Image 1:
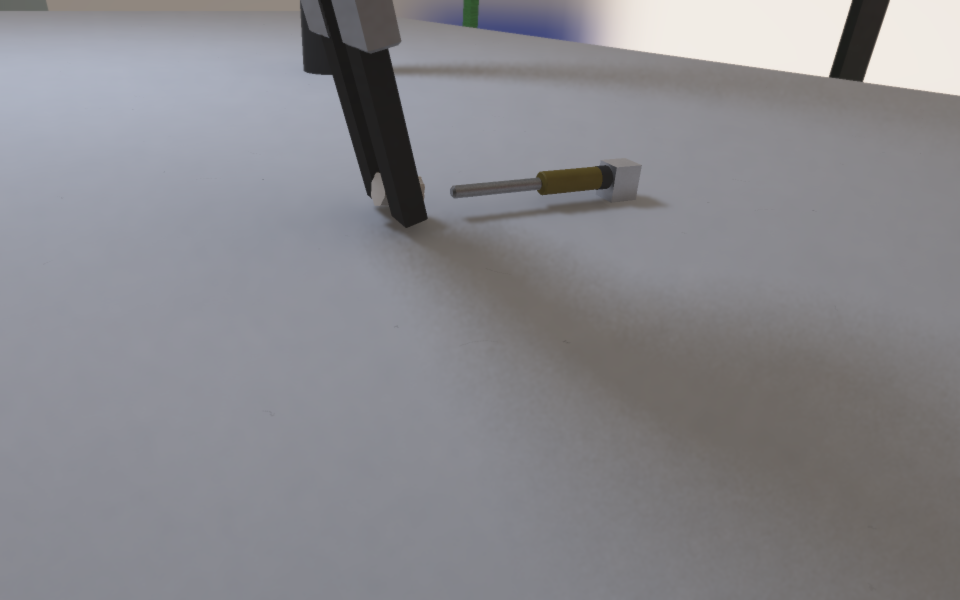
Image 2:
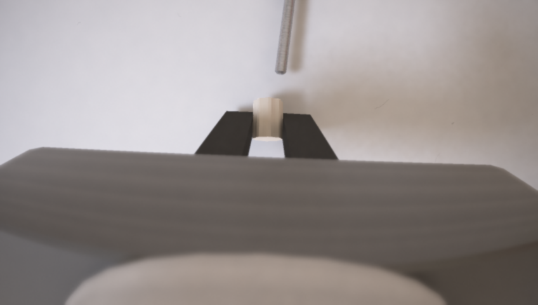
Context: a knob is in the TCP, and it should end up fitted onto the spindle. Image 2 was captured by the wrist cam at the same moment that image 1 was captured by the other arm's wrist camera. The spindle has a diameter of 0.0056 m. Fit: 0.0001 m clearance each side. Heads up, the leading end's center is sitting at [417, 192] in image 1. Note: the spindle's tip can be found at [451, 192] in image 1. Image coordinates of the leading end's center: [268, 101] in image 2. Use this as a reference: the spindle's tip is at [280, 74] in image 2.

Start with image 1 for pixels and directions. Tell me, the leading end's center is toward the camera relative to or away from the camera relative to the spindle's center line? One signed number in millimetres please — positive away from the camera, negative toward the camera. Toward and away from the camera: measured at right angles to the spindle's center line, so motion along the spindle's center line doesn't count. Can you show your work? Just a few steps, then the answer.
Image 1: leading end at [417, 192], spindle at [451, 192]
Image 2: leading end at [268, 101], spindle at [280, 74]
Let g be the gap along the axis, d the offset away from image 1's camera, and s the offset downward in image 1
s ≈ -1.4 mm
In image 1 it looks 14.5 mm out along the axis: 0.93 g + 0.38 d = 14.5
In image 2 it looks -4.1 mm across the axis (right is positive): -0.95 d + 0.33 s = -4.1
Solving: g = 14.0 mm, d = 3.8 mm
Answer: 3.8

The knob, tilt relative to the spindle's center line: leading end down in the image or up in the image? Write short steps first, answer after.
Leading end at [417, 192]
10 mm back along its center line: [396, 190]
If it were straight, that would be at [395, 194]
The difference has a component of 3.5 px up in the image
At about 2.42 px/mm, that's 3.5 / 2.42 = 1.4 mm
Its back end leans asin(1.4 / 10) = 8° that way, so its leading end points down in the image
Answer: Down

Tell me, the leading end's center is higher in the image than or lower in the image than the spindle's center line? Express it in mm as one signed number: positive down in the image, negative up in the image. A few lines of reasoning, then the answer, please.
Leading end at [417, 192], spindle at [451, 192]
Gap along the axis ≈ 14.0 mm
Pushed straight on, it lands at [447, 189]
Its miss has a component of 3.3 px up in the image
Scale that way ≈ 2.34 px/mm
Offset = 3.3 / 2.34 = 1.4 mm
Answer: -1.4

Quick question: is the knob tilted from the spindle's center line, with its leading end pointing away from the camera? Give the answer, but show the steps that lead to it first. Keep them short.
Leading end at [417, 192]
10 mm back along its center line: [396, 190]
If it were straight, that would be at [395, 194]
The difference has a component of 1.2 px toward the camera
At about 0.7 px/mm, that's 1.2 / 0.7 = 1.7 mm
Its back end leans asin(1.7 / 10) = 10° that way, so its leading end points away from the camera
Answer: Yes
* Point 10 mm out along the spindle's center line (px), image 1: [429, 194]
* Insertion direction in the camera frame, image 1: [0.91, -0.16, 0.39]
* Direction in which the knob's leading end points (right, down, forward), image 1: [0.83, -0.03, 0.56]
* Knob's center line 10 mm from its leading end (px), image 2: [267, 121]
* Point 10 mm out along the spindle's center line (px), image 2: [277, 94]
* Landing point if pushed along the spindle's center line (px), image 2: [271, 73]
